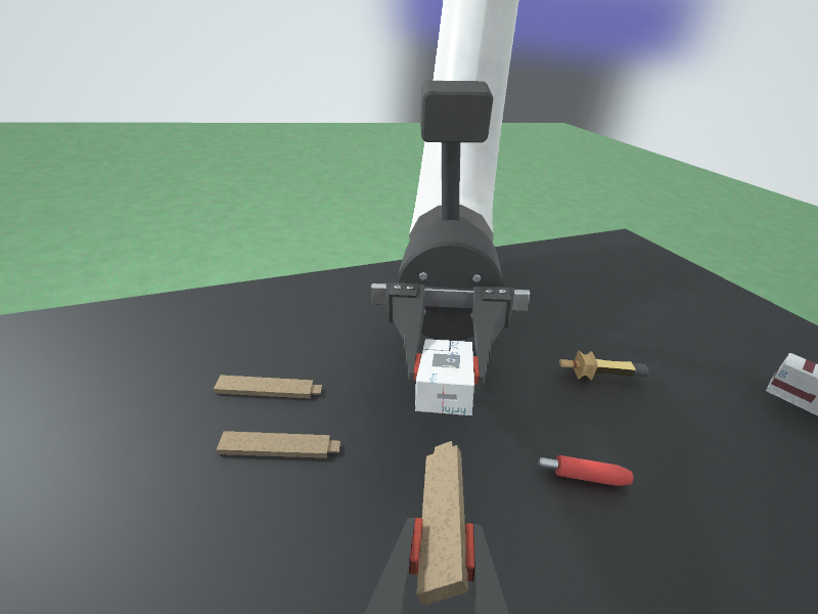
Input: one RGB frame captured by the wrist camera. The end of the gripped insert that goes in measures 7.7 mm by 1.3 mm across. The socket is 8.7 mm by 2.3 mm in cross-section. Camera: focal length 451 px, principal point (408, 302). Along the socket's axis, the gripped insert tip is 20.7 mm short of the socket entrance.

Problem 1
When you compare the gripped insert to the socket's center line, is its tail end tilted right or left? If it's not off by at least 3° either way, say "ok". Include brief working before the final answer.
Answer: Tip at (443, 445)
50 mm back along its center line: (442, 540)
If it were straight, that would be at (436, 541)
The difference has a component of 6.1 px right
At about 3.36 px/mm, that's 6.1 / 3.36 = 1.8 mm
Its tail end leans asin(1.8 / 50) = 2° that way, so its tip points left
=> ok
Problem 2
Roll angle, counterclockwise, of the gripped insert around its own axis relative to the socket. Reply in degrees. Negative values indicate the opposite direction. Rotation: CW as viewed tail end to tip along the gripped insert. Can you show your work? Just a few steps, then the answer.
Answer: Across its tip, its midline runs from (435, 448) to (452, 442)
Matched to the socket, that would run from (434, 444) to (453, 445)
So it's rolled about 27° counterclockwise
=> 27
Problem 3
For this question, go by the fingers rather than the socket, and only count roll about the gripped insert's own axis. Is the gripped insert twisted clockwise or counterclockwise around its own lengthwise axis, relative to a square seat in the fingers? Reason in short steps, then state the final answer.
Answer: Across its tip, its midline runs from (435, 448) to (452, 442)
Square in the fingers, that would run from (434, 444) to (453, 445)
So it's rolled about 27° counterclockwise
=> Counterclockwise
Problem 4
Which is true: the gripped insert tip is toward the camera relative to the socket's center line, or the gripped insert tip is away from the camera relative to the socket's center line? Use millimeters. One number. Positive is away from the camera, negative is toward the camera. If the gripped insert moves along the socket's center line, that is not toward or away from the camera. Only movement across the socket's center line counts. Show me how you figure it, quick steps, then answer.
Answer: Tip at (443, 445), socket at (446, 397)
Gap along the axis ≈ 20.7 mm
Pushed straight in, it lands at (445, 418)
Its miss has a component of 21.6 px away from the camera
Scale that way ≈ 2.01 px/mm
Offset = 21.6 / 2.01 = 10.7 mm
=> 10.7
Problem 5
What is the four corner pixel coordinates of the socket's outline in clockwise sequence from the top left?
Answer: (436, 393), (456, 395), (456, 400), (436, 398)
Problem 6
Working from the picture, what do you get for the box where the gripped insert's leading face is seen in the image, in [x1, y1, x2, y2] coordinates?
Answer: [434, 440, 453, 449]
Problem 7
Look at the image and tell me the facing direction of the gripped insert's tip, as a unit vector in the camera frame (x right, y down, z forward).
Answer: [0.08, -0.27, 0.96]
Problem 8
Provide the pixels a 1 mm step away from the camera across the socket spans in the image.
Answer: 2.0
